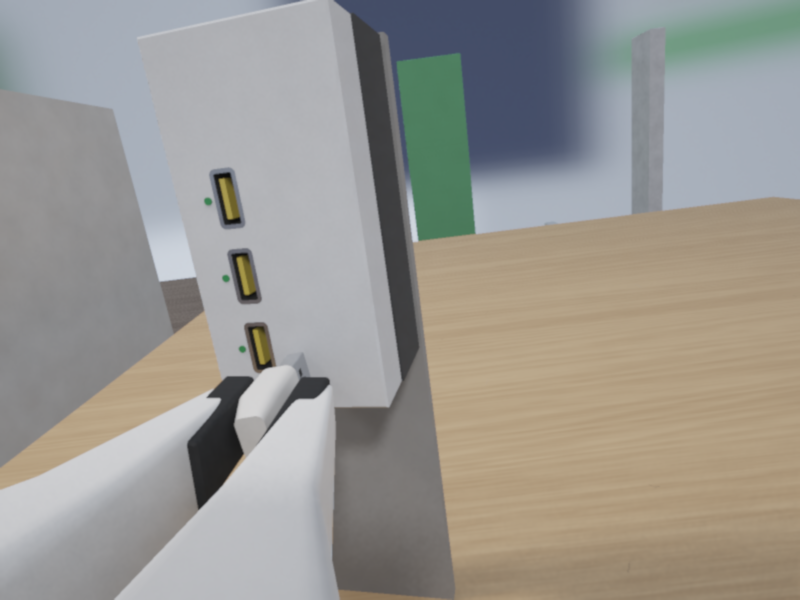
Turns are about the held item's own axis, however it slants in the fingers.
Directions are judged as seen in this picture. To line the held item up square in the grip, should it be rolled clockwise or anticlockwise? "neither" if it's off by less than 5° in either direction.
Clockwise

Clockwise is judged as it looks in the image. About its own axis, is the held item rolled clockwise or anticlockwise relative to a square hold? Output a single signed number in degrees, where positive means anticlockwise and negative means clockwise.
11

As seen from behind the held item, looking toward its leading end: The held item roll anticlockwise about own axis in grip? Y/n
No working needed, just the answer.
Yes
